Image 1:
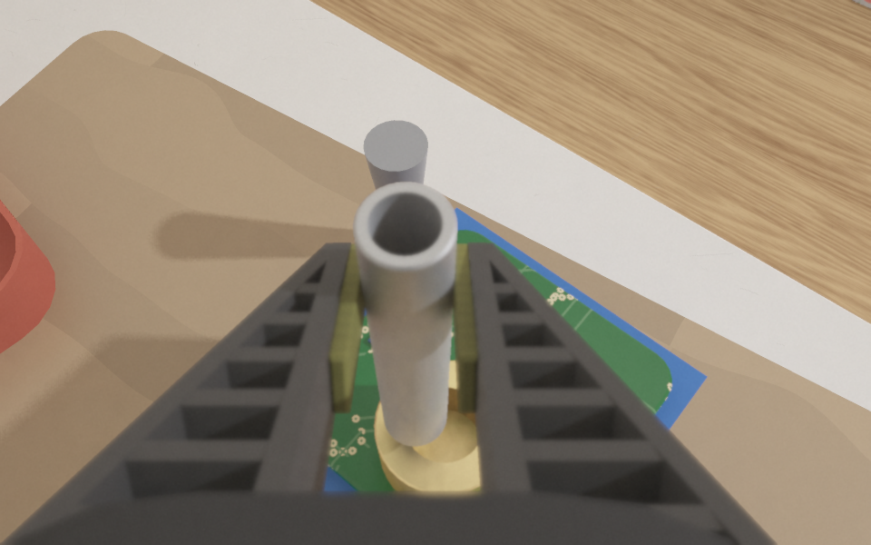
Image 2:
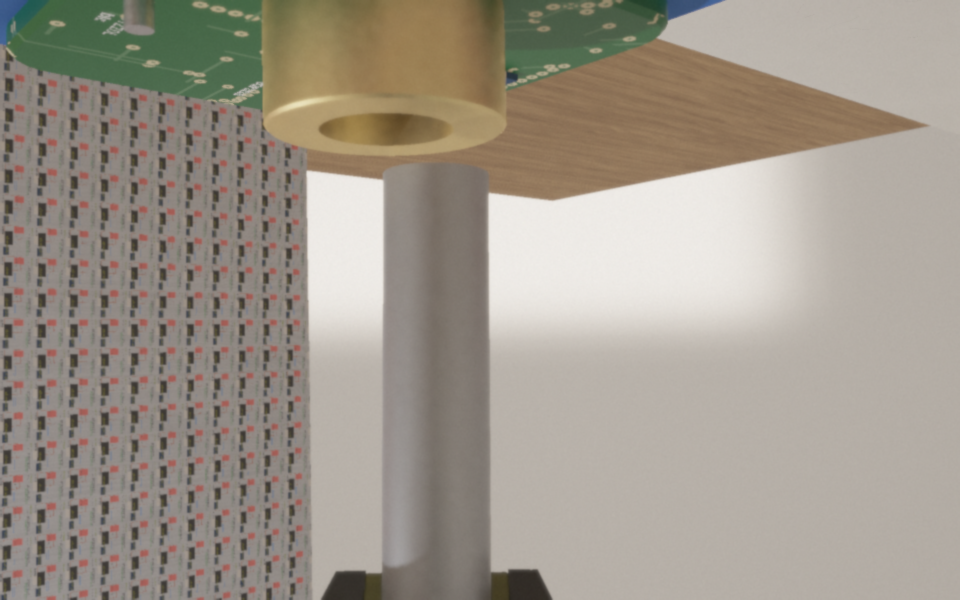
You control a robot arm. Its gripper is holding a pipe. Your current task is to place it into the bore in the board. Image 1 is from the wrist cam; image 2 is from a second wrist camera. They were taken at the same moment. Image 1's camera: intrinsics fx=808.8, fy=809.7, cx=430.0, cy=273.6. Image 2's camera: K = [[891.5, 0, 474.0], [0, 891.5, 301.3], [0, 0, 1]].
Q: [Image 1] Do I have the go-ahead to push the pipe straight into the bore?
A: Not yet. Move the pipe 6.2 mm to the right. Then guide it straight in.
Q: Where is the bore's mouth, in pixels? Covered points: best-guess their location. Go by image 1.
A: (444, 424)
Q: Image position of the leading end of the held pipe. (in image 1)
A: (415, 415)
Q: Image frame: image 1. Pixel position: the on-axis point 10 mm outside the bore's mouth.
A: (444, 407)
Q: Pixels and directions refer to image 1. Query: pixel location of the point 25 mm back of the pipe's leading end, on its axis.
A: (412, 371)
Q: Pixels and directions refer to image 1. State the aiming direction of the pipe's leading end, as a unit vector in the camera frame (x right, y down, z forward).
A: [0.00, 0.47, 0.88]
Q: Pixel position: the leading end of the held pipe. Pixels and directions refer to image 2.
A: (436, 174)
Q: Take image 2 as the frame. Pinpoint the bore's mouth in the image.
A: (386, 130)
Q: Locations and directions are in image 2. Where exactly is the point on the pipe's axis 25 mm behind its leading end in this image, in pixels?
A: (436, 371)
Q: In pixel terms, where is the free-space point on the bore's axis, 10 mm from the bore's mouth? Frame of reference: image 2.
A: (387, 208)
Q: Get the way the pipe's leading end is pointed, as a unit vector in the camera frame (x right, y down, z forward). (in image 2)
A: [0.00, -1.00, 0.08]
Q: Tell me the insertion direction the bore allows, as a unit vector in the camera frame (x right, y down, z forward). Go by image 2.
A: [-0.02, -1.00, 0.05]
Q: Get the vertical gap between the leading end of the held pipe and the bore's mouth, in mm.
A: 5.8 mm
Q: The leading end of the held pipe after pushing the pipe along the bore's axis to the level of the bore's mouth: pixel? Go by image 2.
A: (435, 129)
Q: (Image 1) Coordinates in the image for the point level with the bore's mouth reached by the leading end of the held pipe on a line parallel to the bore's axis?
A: (416, 424)
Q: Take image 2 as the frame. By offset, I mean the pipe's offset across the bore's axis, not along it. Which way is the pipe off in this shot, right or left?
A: It's off to the right.
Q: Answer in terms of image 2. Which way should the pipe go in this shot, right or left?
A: It should go left.
